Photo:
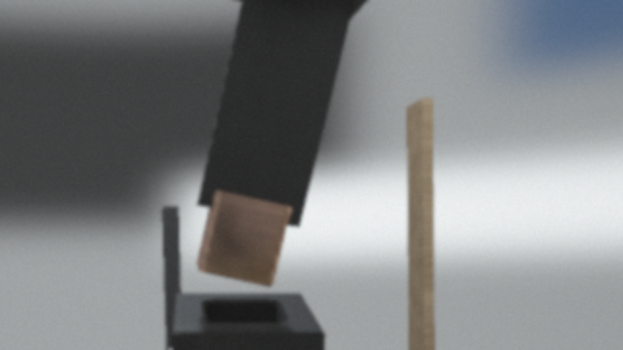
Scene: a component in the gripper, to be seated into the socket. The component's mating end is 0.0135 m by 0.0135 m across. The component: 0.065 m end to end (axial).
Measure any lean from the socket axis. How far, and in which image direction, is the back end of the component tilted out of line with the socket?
12° to the right
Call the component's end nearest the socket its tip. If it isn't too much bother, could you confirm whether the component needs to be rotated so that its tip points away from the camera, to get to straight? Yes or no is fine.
Yes
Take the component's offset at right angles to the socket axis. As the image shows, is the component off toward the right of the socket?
No
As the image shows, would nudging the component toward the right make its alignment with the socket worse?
No
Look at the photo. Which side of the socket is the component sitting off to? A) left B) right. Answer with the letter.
A
